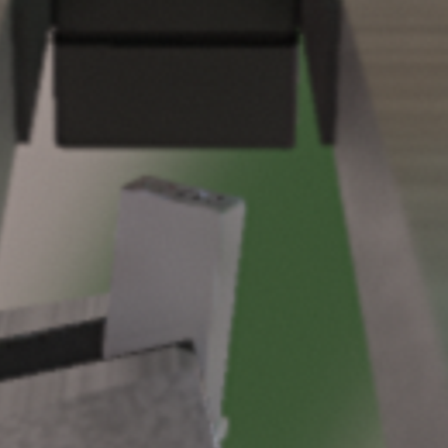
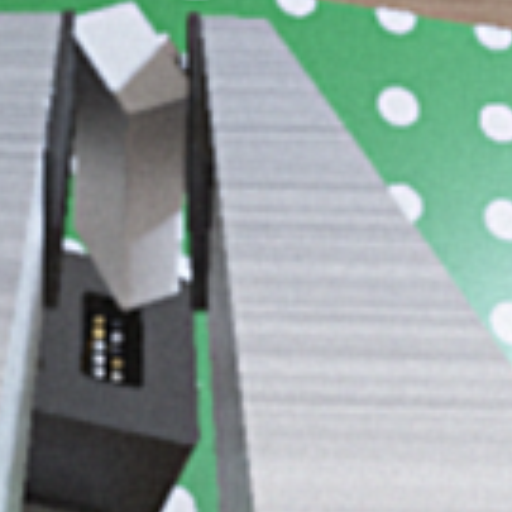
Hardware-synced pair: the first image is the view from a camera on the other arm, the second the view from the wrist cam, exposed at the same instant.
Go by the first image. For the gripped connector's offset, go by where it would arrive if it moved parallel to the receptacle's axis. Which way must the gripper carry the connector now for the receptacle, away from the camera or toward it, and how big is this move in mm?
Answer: Away from the camera, 1.9 mm.
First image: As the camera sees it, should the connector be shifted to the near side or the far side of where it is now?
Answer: the far side
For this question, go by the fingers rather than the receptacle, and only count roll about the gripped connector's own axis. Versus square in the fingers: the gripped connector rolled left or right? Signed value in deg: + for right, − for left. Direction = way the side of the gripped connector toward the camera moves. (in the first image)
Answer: -25
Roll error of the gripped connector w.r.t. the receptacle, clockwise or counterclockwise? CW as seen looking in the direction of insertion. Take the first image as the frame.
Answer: Counterclockwise
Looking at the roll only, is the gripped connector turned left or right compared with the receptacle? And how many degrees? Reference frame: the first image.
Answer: Left, 25°
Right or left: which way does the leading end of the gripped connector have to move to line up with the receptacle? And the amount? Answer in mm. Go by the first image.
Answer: Left, 1.0 mm
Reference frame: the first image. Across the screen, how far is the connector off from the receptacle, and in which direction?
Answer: 1.0 mm to the right
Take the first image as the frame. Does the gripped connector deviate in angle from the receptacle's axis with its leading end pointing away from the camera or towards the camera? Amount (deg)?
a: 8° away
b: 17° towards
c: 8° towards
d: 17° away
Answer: d
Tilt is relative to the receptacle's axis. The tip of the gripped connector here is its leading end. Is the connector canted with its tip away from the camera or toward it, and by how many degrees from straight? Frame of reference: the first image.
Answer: Tip away from the camera, 17°
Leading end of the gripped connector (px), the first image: [183, 192]
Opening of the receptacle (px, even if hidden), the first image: [175, 103]
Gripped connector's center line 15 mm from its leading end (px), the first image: [168, 319]
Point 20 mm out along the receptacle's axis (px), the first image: [174, 253]
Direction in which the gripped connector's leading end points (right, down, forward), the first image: [0.11, -0.99, -0.12]
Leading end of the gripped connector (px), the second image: [125, 259]
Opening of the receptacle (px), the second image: [112, 338]
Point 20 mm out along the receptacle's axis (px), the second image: [172, 201]
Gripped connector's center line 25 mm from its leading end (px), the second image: [129, 79]
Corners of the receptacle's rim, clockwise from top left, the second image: [82, 288], [142, 303], [144, 390], [79, 376]
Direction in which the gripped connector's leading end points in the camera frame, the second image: [-0.01, 0.75, 0.67]
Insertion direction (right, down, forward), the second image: [-0.30, 0.77, 0.56]
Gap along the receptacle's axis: 10.3 mm
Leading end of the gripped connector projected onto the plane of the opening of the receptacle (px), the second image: [96, 328]
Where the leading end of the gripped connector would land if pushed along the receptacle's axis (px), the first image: [184, 112]
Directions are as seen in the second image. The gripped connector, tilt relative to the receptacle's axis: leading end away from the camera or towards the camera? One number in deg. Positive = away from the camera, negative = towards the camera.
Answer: 11
